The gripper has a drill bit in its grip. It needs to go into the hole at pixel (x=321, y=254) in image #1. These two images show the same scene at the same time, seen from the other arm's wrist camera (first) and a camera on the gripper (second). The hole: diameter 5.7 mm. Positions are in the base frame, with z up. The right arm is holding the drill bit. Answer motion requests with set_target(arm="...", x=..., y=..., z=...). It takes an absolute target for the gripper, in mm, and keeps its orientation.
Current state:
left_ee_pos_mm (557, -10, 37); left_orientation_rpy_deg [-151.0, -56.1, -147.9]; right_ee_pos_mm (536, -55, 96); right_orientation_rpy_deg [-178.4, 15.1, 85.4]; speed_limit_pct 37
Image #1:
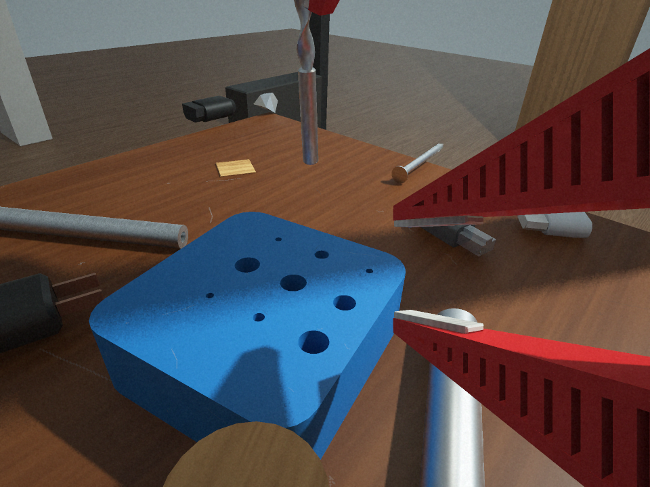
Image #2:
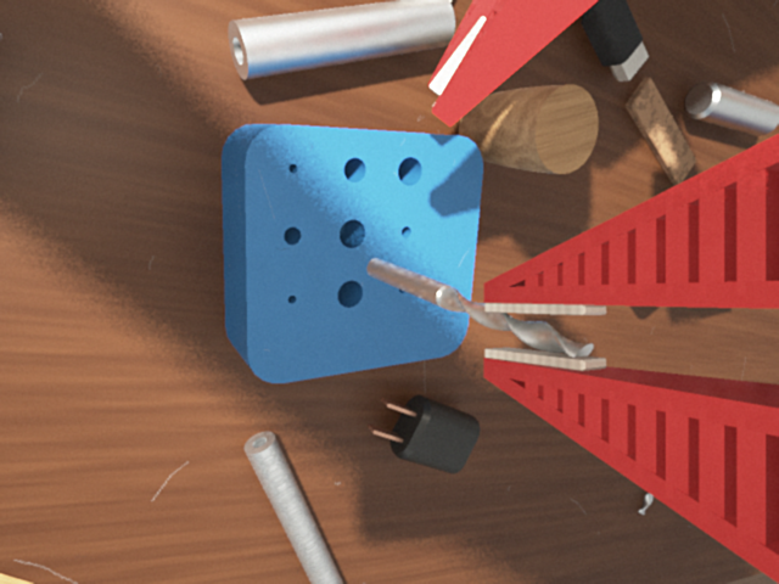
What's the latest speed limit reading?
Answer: 37%
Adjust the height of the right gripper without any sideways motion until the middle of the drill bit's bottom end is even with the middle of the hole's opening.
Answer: set_target(arm="right", x=536, y=-55, z=54)
